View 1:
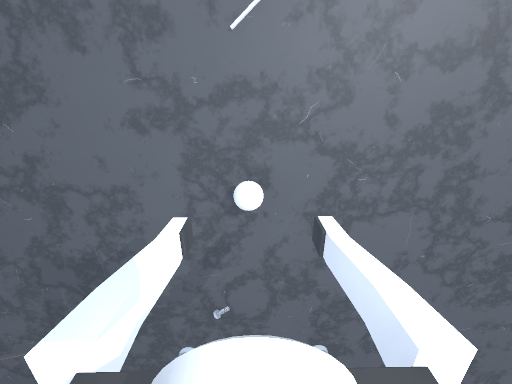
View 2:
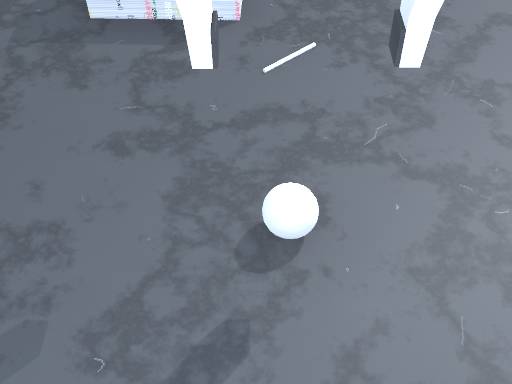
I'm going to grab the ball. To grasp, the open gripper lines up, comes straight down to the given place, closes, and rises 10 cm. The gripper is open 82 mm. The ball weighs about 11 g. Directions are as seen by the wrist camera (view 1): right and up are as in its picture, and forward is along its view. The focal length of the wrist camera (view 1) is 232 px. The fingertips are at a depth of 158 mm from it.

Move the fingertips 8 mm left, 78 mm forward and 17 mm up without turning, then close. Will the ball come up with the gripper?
No
